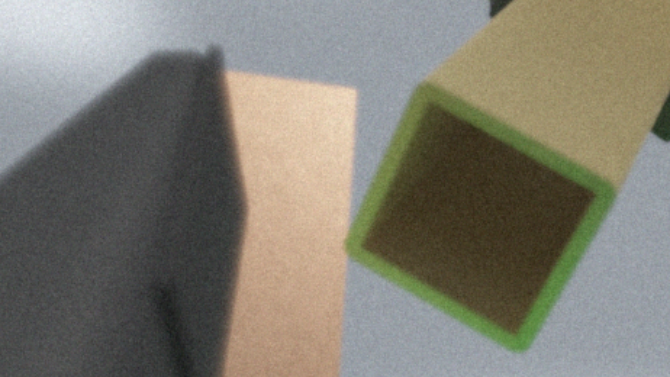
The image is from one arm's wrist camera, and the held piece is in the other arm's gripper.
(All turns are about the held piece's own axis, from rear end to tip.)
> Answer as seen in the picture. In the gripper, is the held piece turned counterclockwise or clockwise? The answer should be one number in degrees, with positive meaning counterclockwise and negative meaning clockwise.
7
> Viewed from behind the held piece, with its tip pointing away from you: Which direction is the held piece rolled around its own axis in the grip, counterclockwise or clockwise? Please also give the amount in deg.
Clockwise, 7°
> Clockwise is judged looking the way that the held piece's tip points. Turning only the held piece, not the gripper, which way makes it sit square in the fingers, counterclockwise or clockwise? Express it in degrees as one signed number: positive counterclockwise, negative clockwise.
7
